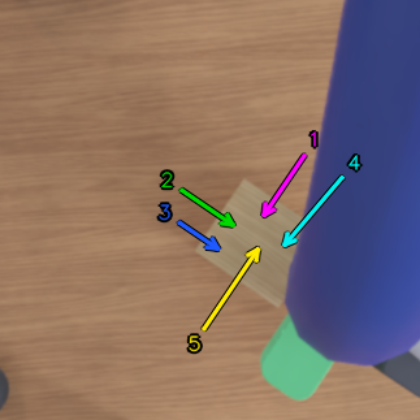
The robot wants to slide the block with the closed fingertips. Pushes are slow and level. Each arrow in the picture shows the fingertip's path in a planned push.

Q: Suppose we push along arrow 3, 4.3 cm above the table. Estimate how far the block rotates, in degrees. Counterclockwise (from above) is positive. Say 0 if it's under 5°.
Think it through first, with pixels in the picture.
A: The push goes from [179, 222] to [217, 248].
In the picture, it goes mostly right.
The center of mass is at [260, 243].
The push's line passes below the center of mass.
Pushing right, below the center of mass, turns it counterclockwise.
Answer: 8
